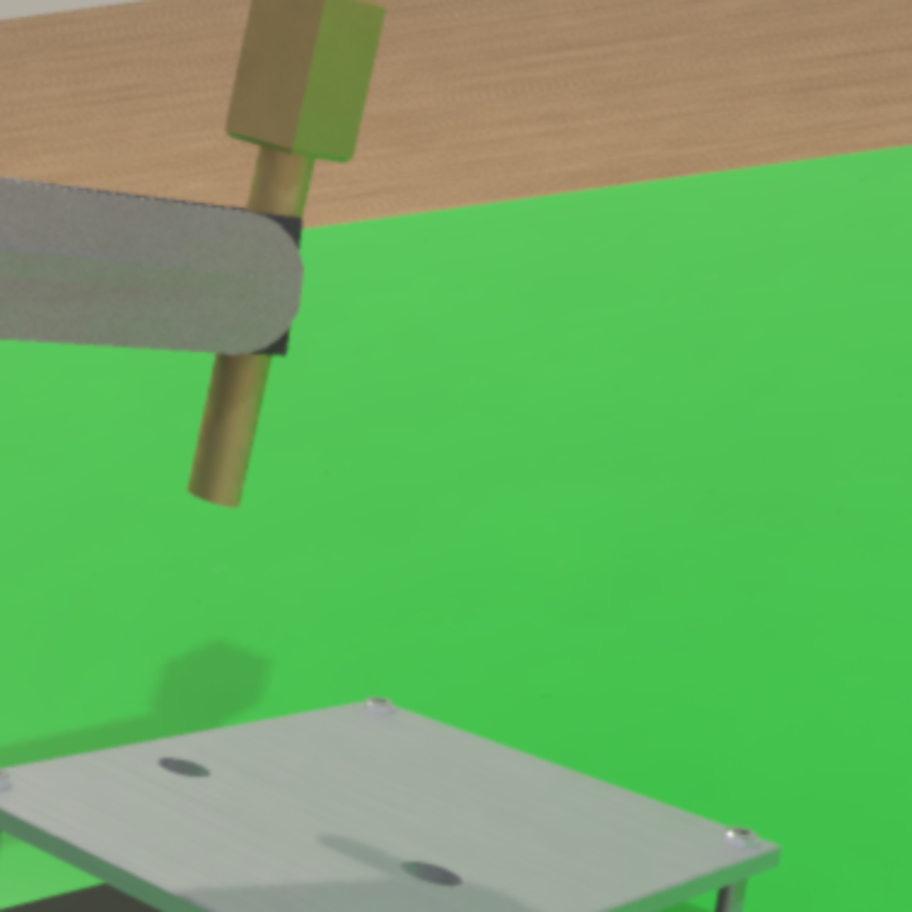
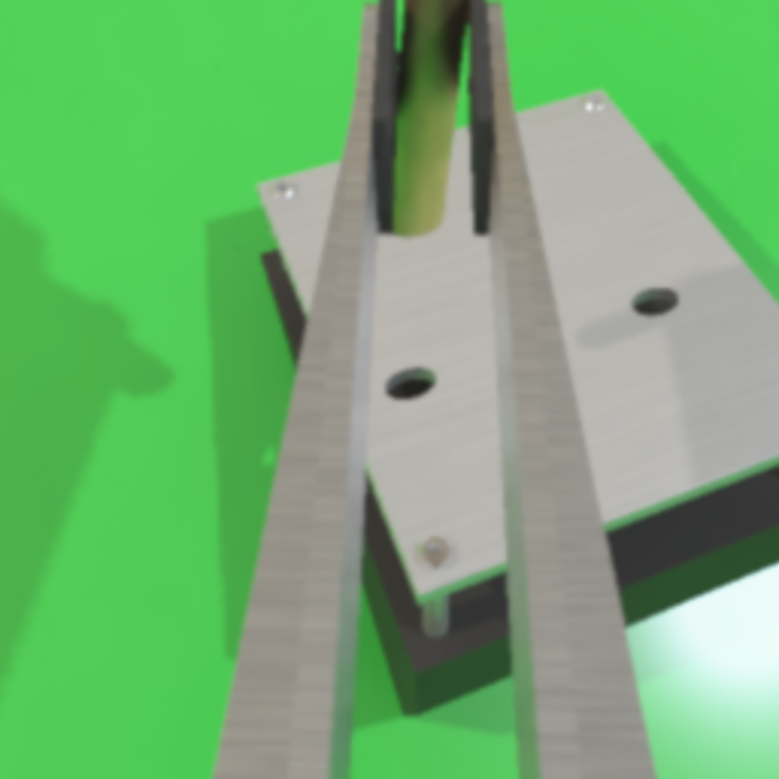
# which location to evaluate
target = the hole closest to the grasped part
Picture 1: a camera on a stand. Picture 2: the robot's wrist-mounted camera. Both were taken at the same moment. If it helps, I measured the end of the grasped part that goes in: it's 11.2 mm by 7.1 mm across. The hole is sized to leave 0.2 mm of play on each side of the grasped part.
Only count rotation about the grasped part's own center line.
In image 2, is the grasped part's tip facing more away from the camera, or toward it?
Away

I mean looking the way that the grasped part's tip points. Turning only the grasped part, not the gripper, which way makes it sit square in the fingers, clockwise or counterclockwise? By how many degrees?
Clockwise, 25°

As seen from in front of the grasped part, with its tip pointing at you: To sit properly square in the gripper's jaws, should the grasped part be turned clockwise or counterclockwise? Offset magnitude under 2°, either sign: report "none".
Counterclockwise

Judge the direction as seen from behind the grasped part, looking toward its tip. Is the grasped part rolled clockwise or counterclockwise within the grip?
Counterclockwise

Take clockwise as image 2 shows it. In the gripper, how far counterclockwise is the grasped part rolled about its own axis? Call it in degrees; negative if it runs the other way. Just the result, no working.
+25
